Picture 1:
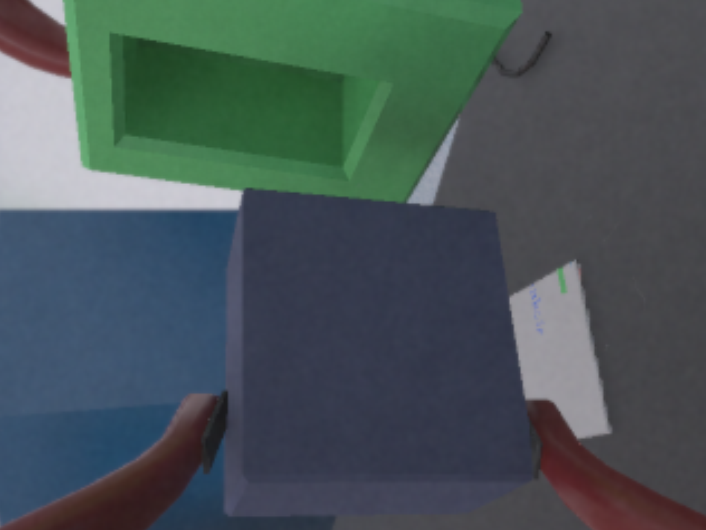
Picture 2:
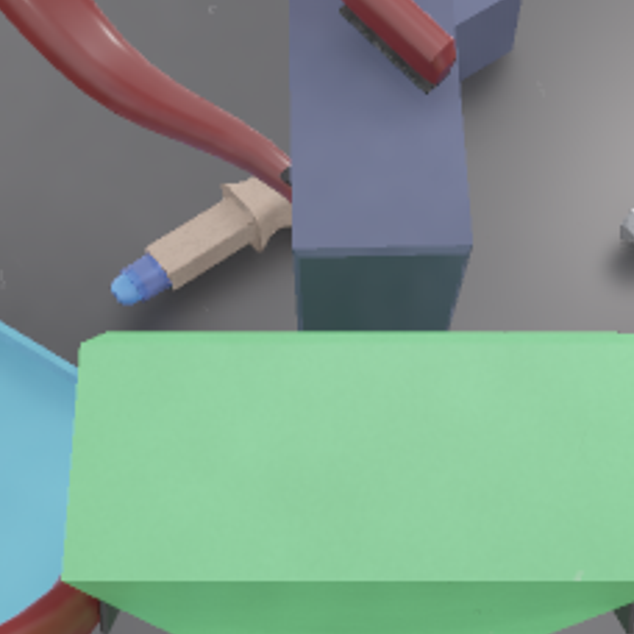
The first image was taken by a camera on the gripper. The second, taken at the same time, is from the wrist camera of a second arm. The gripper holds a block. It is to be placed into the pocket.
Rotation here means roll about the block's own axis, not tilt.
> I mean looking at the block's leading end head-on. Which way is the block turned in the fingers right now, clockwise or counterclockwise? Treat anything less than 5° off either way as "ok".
counterclockwise
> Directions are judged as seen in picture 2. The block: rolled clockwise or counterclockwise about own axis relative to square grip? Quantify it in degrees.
counterclockwise, 14°
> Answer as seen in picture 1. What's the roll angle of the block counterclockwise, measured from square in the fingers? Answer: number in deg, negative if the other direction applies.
-14
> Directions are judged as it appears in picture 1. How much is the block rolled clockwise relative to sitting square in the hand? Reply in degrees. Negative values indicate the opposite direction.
14
